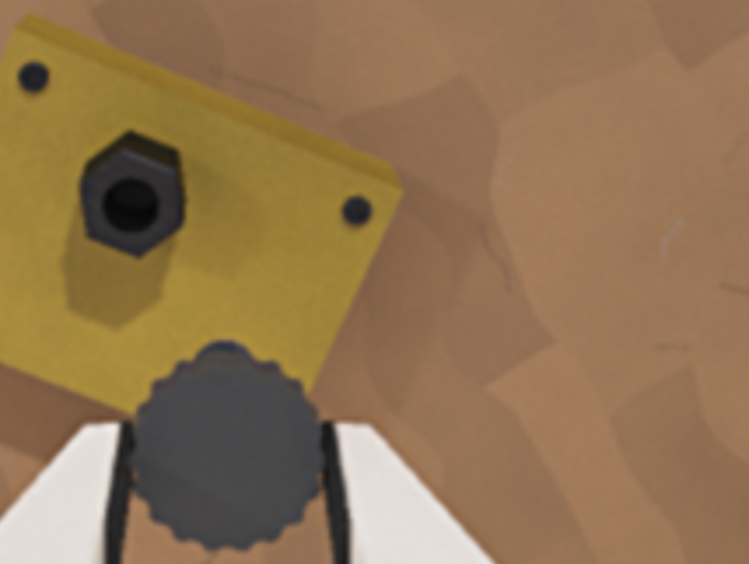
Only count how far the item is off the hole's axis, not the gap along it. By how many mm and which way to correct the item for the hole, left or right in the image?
14.2 mm left
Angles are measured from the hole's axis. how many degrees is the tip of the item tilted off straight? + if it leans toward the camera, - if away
-2°
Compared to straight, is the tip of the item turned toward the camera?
No
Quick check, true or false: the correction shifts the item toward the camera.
True
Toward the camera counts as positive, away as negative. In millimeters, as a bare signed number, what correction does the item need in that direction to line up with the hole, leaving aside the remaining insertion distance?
3.6
